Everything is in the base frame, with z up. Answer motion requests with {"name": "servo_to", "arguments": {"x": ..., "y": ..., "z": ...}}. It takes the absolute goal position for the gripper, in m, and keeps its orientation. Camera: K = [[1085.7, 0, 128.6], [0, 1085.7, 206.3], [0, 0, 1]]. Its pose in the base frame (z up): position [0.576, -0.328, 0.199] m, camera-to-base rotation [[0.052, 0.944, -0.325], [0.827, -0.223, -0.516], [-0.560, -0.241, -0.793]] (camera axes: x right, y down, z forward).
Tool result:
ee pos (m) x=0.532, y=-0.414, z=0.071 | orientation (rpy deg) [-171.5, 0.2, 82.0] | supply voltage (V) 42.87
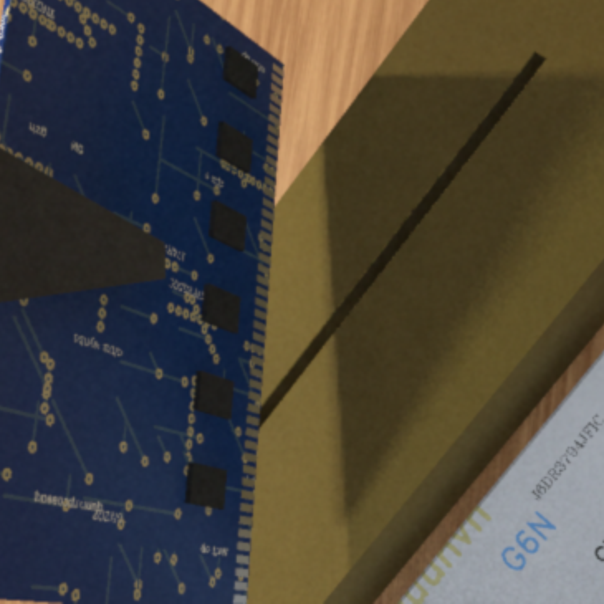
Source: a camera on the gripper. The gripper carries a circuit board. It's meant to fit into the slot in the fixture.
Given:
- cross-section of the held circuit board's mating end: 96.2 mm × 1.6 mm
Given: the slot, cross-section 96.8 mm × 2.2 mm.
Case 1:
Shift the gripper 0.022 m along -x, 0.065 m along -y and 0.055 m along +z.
{"name": "servo_to", "arguments": {"x": 0.510, "y": -0.479, "z": 0.126}}

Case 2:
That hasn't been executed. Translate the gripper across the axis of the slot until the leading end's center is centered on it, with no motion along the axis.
{"name": "servo_to", "arguments": {"x": 0.527, "y": -0.399, "z": 0.071}}
